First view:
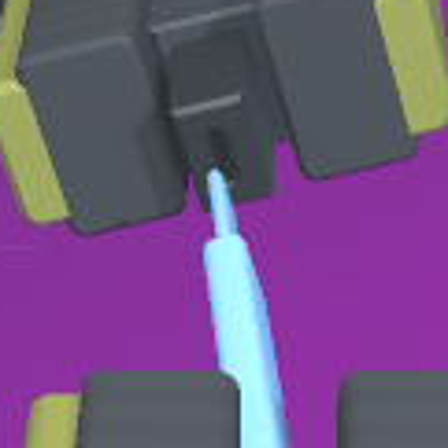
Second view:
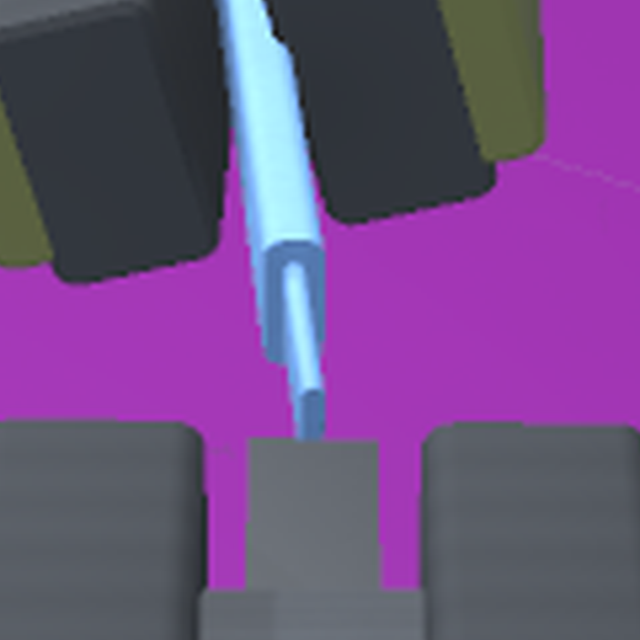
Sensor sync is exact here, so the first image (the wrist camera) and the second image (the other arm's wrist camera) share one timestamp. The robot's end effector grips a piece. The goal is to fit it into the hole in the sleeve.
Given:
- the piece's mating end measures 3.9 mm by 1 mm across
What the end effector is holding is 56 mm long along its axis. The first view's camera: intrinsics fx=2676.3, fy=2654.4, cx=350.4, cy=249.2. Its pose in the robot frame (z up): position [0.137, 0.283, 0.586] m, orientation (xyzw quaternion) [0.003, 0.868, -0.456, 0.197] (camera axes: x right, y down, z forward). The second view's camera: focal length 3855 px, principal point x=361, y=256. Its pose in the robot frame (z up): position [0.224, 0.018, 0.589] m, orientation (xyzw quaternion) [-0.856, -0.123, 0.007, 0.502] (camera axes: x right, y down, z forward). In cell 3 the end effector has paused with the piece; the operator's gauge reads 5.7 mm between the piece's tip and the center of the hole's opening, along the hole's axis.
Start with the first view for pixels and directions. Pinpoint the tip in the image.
x=221, y=195

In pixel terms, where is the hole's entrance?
x=222, y=156

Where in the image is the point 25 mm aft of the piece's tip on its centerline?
x=256, y=417

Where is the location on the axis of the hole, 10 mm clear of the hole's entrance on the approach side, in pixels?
x=219, y=227

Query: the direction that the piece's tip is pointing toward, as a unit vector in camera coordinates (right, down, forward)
[-0.12, -0.52, 0.85]

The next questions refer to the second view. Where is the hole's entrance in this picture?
x=313, y=514

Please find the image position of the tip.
x=312, y=427

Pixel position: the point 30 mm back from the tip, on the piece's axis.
x=262, y=94

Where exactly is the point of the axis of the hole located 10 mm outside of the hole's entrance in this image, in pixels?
x=314, y=367

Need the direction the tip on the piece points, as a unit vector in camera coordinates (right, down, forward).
[0.09, 0.49, -0.87]

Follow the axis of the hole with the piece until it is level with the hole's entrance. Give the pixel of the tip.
x=311, y=513

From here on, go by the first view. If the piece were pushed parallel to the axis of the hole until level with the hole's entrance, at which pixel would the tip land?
x=222, y=155

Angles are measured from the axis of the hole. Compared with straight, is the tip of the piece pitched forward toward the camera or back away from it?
The tip is pitched forward toward the camera.

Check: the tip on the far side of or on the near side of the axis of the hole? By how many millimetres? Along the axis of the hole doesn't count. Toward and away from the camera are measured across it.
0 mm

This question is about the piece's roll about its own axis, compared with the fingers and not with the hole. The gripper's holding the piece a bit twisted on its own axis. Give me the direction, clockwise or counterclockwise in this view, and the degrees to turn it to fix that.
Clockwise, 16°

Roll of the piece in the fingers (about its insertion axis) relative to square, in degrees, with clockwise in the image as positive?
-16°

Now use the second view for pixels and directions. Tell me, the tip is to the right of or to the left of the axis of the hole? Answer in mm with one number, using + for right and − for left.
0
